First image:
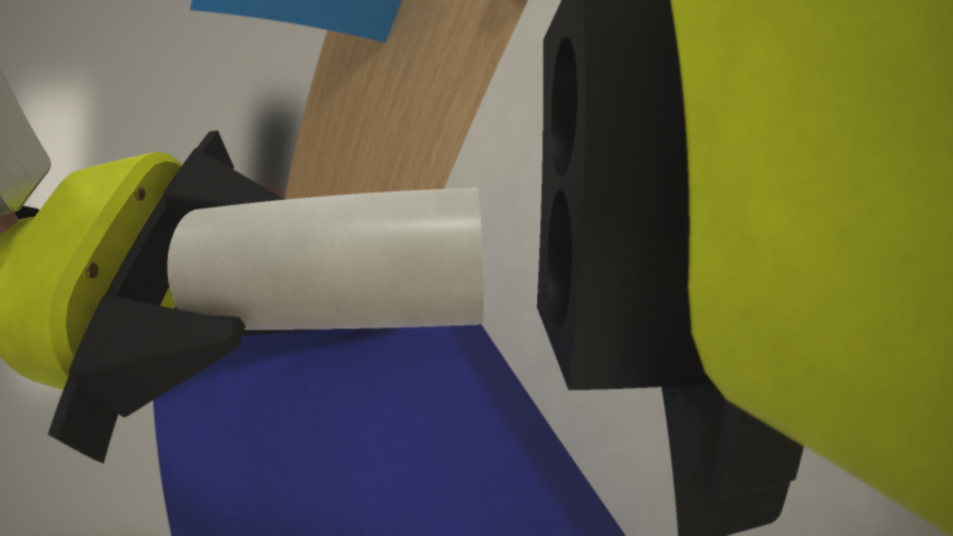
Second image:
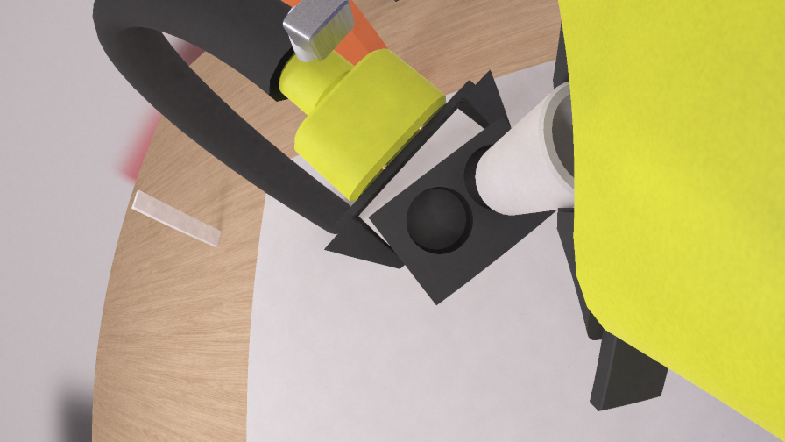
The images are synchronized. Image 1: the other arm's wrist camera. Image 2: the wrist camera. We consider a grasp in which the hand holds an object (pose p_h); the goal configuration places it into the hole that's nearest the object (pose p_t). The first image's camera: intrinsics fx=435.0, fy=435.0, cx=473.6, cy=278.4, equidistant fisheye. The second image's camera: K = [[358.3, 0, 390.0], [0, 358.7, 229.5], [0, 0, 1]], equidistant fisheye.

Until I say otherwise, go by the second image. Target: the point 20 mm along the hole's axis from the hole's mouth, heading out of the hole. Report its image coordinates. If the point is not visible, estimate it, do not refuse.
(505, 174)

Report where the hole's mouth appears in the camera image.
(496, 177)

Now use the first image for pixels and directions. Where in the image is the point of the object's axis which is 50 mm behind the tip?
(309, 263)

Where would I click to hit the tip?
(479, 256)

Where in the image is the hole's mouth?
(557, 259)

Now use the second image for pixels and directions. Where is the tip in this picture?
(510, 178)

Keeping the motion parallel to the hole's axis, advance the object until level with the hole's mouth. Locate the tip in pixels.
(499, 181)

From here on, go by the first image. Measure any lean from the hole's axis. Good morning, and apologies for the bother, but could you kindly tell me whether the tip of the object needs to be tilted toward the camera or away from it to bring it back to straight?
Toward

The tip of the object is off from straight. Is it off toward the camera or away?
away

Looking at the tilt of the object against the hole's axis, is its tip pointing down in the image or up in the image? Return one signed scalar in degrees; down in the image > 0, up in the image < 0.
-3.0

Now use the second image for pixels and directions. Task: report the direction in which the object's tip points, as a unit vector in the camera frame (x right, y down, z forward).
[0.03, 0.00, 1.00]

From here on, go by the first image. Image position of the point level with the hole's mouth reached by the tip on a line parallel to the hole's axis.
(555, 257)

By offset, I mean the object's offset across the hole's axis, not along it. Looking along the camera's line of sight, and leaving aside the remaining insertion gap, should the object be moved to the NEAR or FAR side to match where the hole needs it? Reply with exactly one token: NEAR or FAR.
NEAR

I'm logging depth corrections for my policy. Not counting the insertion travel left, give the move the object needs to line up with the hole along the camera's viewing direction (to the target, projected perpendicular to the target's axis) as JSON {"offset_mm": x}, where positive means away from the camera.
{"offset_mm": -3.2}

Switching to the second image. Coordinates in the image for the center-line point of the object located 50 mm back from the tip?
(547, 161)

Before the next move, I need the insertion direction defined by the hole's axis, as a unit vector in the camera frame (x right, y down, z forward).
[0.03, -0.07, 1.00]

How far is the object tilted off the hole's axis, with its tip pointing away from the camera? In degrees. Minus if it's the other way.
-1.2

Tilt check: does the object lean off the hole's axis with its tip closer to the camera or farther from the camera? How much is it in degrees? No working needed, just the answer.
Closer, 1.2°
